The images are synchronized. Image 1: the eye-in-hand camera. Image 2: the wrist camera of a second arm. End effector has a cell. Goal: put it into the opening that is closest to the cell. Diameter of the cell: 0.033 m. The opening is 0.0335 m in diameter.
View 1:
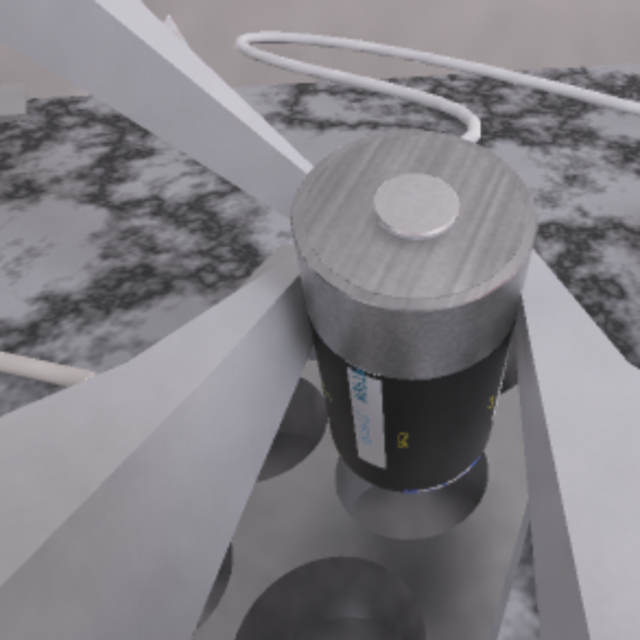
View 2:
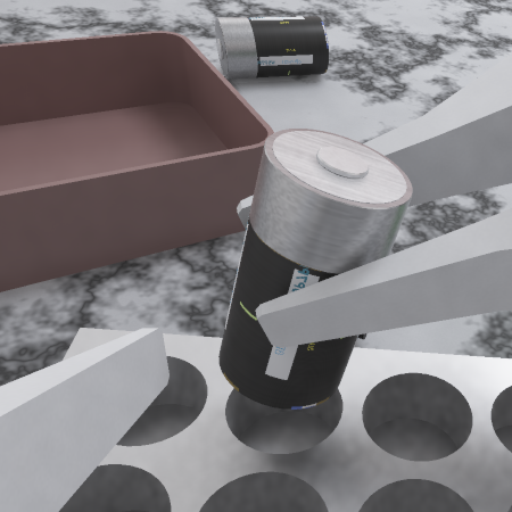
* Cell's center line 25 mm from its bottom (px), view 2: (303,294)
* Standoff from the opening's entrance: 18.0 mm
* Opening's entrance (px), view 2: (285,406)
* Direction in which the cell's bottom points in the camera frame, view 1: [-0.09, 0.62, 0.78]
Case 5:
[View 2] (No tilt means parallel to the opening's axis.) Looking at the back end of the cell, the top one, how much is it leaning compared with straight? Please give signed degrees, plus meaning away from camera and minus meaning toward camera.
+4°
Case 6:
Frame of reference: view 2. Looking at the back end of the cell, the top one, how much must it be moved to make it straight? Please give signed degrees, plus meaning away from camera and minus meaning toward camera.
-4°
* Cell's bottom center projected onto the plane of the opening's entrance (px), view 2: (284,406)
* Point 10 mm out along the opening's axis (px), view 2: (283,384)
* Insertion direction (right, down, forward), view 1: [-0.05, 0.81, 0.59]
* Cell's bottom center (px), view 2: (281,365)
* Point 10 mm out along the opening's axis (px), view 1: (412,439)
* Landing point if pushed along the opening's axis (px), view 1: (412,468)
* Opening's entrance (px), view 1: (412,469)
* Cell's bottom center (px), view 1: (412,413)
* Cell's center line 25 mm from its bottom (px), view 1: (413,349)
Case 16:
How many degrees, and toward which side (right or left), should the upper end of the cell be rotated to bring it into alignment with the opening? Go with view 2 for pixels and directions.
15° to the left
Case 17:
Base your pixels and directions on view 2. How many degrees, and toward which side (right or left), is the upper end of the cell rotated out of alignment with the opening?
15° to the right
